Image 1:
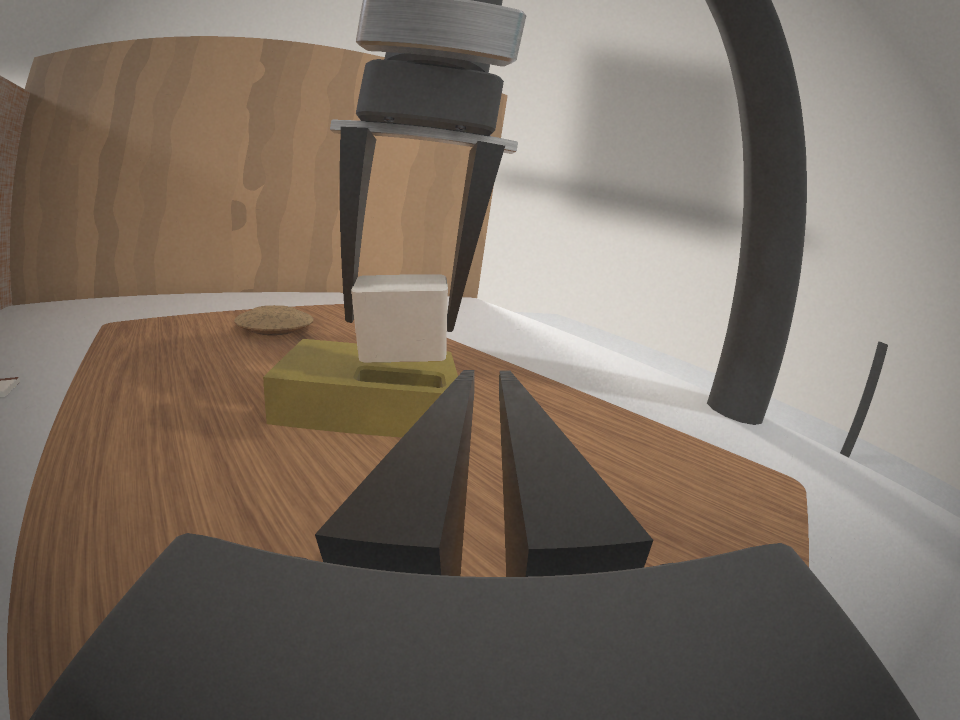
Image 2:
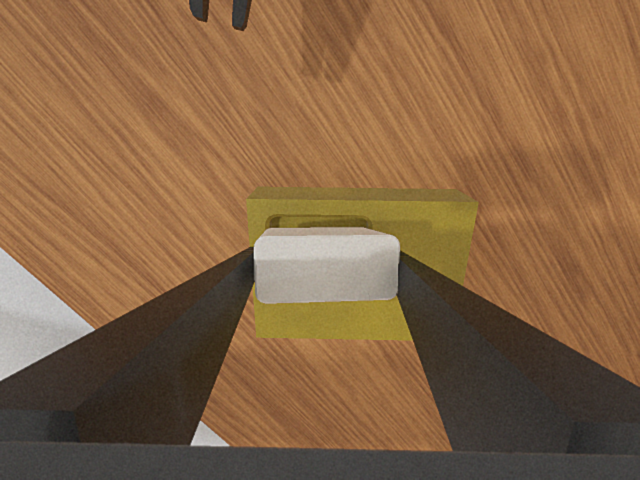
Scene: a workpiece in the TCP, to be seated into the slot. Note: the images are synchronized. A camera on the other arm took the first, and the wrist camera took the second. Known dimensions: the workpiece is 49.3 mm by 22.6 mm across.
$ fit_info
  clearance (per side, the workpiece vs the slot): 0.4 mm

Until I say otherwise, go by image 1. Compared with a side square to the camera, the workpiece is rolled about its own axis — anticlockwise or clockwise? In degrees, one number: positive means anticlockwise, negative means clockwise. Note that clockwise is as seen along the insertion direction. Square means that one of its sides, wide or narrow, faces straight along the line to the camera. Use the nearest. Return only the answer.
-4
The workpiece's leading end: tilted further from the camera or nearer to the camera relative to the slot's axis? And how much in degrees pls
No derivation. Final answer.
Further, 15 degrees
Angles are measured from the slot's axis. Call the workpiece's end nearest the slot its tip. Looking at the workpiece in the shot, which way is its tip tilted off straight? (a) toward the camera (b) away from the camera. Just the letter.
b
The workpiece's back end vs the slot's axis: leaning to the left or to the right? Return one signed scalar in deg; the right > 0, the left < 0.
-7
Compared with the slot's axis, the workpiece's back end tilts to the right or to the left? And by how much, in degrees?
Left, 7 degrees
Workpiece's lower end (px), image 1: (402, 351)
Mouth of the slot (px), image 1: (400, 376)
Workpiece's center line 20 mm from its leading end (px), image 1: (401, 320)
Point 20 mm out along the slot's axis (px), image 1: (402, 343)
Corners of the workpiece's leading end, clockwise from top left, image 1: (364, 343), (443, 341), (445, 361), (359, 362)
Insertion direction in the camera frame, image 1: [-0.14, 0.95, 0.29]
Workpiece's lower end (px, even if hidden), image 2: (317, 251)
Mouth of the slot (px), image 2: (318, 240)
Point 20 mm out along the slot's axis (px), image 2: (317, 256)
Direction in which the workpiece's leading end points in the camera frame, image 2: [-0.10, -0.10, 0.99]
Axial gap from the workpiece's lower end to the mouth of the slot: 15 mm
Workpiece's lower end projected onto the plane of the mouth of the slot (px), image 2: (317, 240)
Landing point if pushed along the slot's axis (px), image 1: (400, 376)
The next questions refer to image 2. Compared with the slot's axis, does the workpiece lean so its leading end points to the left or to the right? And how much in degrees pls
Left, 6 degrees
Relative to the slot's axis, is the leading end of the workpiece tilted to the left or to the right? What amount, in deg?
Left, 6 degrees
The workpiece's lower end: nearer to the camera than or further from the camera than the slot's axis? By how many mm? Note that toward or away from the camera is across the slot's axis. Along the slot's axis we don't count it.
0 mm
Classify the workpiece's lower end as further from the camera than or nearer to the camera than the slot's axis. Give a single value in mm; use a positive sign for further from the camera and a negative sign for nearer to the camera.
0
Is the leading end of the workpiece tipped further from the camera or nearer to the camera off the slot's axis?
Further
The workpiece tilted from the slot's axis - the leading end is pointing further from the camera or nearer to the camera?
Further
